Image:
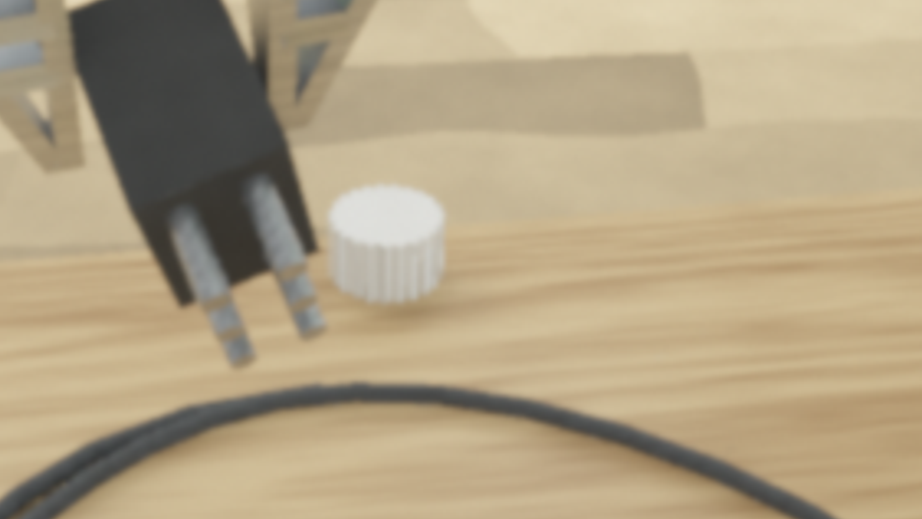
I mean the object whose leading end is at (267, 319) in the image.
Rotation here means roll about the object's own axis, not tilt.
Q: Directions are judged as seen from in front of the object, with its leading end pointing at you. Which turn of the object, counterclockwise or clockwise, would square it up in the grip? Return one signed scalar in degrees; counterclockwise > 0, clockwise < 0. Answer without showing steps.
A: -13.0
